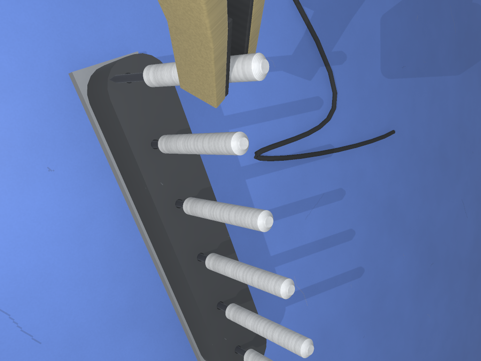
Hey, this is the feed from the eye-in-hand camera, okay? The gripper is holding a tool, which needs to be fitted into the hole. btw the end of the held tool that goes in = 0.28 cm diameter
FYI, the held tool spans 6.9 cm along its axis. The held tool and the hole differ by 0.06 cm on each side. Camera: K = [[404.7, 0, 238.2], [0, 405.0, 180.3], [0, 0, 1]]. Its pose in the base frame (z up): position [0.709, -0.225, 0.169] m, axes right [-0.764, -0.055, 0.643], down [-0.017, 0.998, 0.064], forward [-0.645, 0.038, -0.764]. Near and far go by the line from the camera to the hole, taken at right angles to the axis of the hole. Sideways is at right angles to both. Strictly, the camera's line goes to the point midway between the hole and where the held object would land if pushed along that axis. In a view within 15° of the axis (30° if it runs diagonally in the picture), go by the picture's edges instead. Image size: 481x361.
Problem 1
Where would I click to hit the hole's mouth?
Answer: (128, 77)
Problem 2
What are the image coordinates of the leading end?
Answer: (109, 79)
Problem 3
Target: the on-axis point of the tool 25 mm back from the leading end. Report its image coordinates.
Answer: (154, 75)
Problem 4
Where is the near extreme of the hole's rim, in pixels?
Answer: (124, 79)
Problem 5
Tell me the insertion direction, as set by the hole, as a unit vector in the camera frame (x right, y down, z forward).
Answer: [-0.64, -0.06, 0.76]
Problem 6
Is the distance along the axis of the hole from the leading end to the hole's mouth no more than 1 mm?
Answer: yes
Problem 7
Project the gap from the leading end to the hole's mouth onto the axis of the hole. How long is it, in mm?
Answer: 0 mm
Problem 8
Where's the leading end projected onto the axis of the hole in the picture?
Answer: (129, 77)
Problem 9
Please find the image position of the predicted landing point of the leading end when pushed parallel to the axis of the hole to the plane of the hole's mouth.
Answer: (109, 79)
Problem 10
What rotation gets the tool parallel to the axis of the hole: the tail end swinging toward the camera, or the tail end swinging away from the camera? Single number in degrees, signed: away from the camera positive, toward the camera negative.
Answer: -9
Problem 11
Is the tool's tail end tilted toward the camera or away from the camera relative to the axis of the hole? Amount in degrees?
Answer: 9 degrees away
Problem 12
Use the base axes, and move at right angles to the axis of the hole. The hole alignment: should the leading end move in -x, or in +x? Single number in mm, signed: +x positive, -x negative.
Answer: -7
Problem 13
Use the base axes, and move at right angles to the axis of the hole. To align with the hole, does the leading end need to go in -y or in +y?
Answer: -y
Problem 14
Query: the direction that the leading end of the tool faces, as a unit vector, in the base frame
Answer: [0.19, -0.04, -0.98]
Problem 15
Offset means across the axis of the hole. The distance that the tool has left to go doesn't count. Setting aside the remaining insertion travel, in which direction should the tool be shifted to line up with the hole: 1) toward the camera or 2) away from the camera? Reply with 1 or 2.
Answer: 2
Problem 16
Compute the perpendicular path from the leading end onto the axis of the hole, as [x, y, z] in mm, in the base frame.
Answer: [-7.3, -1.9, 0.0]
